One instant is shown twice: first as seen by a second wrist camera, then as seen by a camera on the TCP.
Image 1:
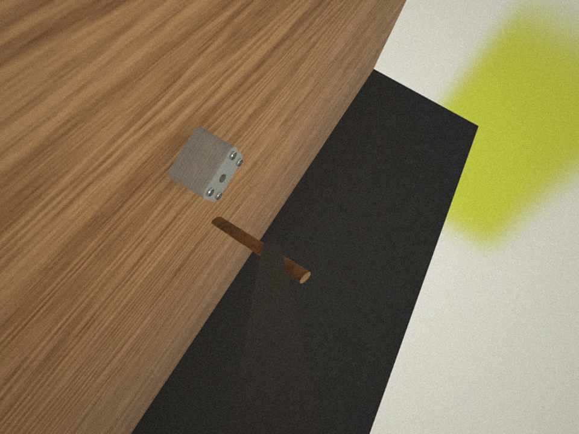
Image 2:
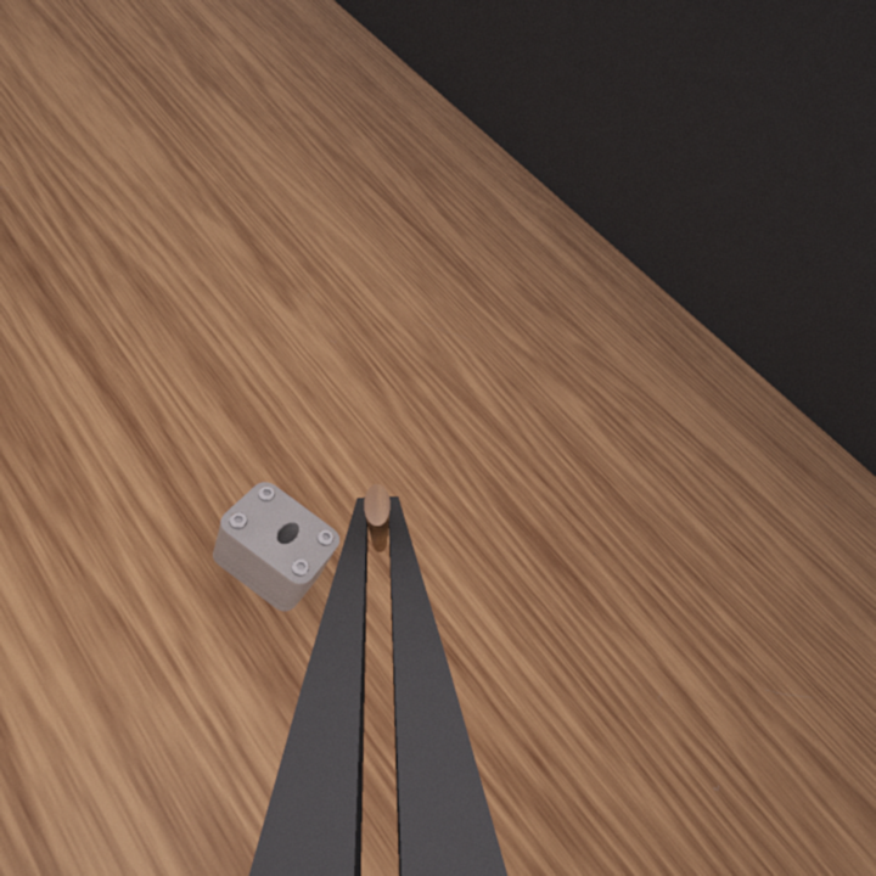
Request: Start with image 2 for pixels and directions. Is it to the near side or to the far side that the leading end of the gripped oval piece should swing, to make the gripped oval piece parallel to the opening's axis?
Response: Near side
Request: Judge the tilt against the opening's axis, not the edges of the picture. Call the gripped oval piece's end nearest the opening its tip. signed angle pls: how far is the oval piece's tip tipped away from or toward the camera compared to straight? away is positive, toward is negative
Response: +29°
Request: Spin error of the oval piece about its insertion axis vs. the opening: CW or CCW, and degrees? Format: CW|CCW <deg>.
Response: CCW 37
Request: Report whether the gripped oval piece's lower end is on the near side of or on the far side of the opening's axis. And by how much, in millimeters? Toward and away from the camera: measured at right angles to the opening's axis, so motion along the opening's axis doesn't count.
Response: Far side, 12.3 mm
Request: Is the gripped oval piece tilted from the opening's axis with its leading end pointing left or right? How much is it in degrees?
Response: Right, 7°
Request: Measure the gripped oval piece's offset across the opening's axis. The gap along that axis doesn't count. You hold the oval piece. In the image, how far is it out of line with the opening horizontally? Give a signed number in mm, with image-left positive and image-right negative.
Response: -30.5 mm
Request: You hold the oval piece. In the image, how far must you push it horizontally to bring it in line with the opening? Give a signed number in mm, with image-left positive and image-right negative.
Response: +30.5 mm
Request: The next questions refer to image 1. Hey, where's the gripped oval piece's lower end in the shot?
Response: [217, 220]
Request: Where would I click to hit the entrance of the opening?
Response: [223, 178]
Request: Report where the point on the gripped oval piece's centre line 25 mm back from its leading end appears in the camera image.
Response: [238, 234]
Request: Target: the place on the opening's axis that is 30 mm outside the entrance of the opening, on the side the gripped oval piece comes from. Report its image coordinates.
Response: [261, 201]
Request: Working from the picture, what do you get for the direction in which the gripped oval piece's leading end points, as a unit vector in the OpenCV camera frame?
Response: [-0.76, -0.37, 0.53]
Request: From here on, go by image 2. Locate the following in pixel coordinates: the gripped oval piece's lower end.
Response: [379, 539]
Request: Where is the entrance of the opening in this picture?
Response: [288, 532]
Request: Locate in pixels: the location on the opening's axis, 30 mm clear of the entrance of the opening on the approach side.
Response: [307, 489]
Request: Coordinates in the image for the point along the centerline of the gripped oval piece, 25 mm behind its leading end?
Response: [379, 532]
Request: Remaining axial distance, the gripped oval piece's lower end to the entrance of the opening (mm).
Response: 6.0 mm
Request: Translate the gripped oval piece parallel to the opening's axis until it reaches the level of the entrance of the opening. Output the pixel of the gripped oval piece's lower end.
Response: [374, 546]
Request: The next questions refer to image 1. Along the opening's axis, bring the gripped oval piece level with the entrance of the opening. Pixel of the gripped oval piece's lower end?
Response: [210, 216]
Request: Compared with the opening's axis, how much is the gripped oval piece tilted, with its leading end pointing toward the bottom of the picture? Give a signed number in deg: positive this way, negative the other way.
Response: +1
